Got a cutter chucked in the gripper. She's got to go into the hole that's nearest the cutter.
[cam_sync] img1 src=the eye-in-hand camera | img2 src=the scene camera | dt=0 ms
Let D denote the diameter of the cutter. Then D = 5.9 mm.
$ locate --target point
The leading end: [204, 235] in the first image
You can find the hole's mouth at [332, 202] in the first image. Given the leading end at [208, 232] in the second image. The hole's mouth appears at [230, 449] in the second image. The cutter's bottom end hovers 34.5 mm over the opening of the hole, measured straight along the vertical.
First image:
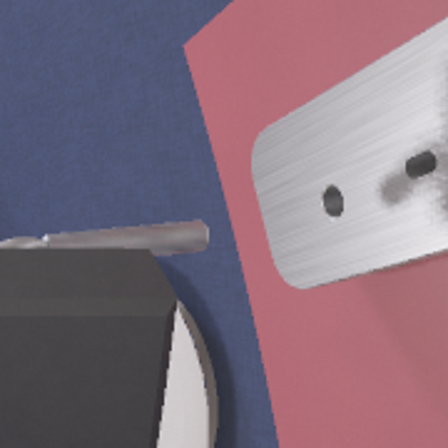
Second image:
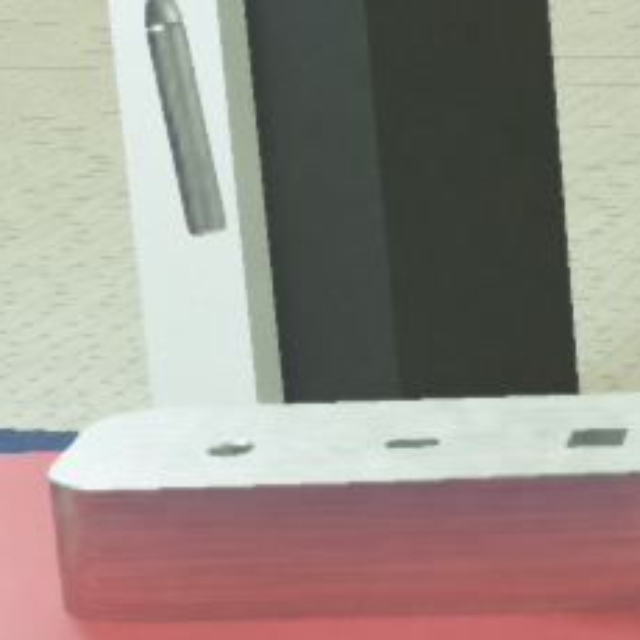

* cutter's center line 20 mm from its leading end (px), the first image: [105, 245]
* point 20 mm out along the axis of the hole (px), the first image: [258, 214]
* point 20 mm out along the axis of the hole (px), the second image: [217, 322]
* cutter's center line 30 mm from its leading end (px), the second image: [166, 34]
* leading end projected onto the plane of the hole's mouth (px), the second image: [231, 454]
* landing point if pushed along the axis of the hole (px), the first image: [337, 212]
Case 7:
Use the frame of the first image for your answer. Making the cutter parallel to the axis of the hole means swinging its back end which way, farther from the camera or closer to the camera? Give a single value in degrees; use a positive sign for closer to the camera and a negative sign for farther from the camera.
8
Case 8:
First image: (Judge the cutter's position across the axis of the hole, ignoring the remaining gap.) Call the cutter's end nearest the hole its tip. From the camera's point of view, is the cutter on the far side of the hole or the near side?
The near side
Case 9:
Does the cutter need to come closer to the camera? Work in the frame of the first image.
No.
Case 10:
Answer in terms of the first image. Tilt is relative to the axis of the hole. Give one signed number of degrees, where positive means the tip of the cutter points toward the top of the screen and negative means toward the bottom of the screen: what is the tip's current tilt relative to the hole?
-4
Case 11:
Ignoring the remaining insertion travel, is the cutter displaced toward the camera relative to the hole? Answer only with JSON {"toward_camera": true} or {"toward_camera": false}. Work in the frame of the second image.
{"toward_camera": true}
